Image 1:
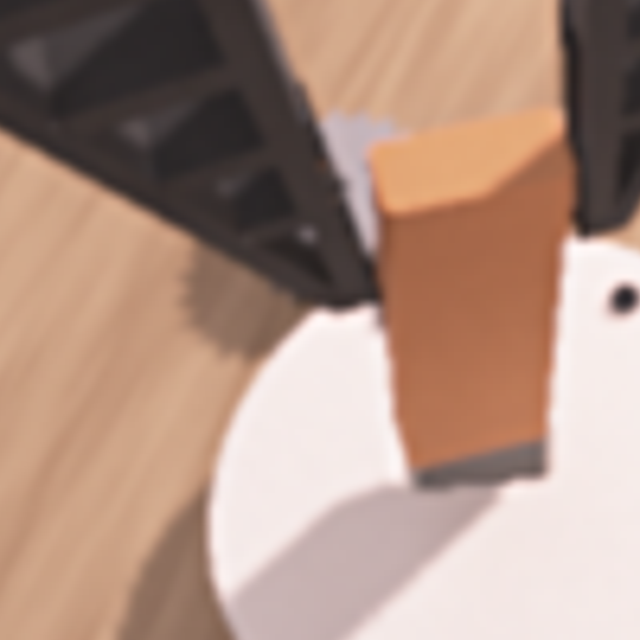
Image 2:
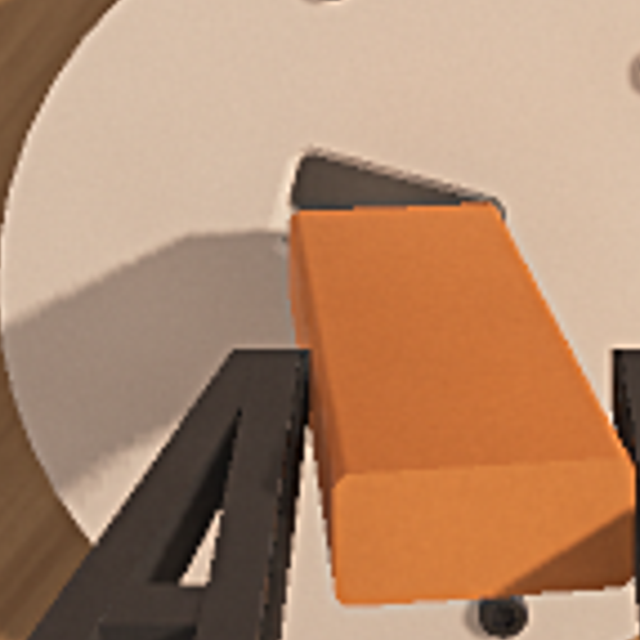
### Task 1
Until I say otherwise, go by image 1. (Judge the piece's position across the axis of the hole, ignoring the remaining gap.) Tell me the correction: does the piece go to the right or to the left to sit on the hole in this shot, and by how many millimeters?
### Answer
To the left, 1.0 millimeters

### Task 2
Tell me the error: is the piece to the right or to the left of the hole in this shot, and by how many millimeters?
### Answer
To the right, 1.0 millimeters

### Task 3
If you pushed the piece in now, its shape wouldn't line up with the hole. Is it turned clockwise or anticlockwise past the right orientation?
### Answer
It's turned anticlockwise past it.

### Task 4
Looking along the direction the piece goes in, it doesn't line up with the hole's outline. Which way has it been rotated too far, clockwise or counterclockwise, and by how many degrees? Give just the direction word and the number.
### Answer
counterclockwise 16

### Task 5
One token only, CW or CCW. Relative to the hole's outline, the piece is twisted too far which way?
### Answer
CCW

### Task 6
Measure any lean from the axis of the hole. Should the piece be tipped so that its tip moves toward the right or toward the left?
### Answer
Its tip should move toward the right.

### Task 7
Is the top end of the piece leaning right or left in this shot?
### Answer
Right.
